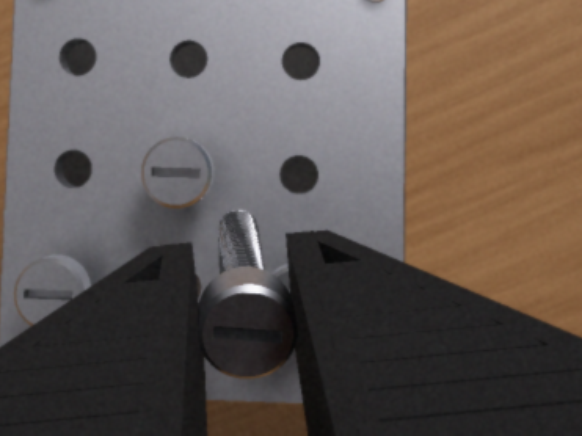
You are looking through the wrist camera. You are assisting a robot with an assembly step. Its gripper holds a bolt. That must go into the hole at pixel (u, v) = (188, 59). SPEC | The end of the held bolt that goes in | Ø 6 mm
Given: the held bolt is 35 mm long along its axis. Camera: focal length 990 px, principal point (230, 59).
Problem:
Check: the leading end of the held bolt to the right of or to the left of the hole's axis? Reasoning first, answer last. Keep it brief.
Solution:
Lower end at (237, 227), hole at (188, 59)
Gap along the axis ≈ 25.2 mm
Pushed straight in, it lands at (245, 218)
Its miss has a component of 56.8 px to the right
Scale that way ≈ 5.73 px/mm
Offset = 56.8 / 5.73 = 9.9 mm
Answer: Right
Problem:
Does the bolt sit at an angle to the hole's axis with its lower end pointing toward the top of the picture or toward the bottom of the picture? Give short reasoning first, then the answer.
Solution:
Lower end at (237, 227)
30 mm back along its center line: (246, 316)
If it were straight, that would be at (225, 244)
The difference has a component of 73.1 px toward the bottom of the picture
At about 8.7 px/mm, that's 73.1 / 8.7 = 8.4 mm
Its top leans asin(8.4 / 30) = 16° that way, so its lower end points toward the top of the picture
Answer: Up
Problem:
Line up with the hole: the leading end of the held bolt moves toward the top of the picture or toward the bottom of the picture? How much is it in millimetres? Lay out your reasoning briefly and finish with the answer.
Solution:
Lower end at (237, 227), hole at (188, 59)
Gap along the axis ≈ 25.2 mm
Pushed straight in, it lands at (245, 218)
Its miss has a component of 159.6 px toward the bottom of the picture
Scale that way ≈ 5.76 px/mm
Offset = 159.6 / 5.76 = 27.7 mm
Answer: Up, 27.7 mm
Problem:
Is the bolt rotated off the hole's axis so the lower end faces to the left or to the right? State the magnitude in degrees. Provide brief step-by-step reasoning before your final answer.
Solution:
Lower end at (237, 227)
30 mm back along its center line: (246, 316)
If it were straight, that would be at (225, 244)
The difference has a component of 20.3 px to the right
At about 8.54 px/mm, that's 20.3 / 8.54 = 2.4 mm
Its top leans asin(2.4 / 30) = 5° that way, so its lower end points to the left
Answer: Left, 5°
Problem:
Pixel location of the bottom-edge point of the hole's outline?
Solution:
(188, 78)
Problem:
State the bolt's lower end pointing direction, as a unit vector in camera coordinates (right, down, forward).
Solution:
[-0.02, -0.18, 0.98]
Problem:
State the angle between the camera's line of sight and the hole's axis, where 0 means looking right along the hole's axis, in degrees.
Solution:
8°
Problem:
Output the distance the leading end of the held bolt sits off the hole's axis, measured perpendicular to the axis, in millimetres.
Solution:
29.4 mm
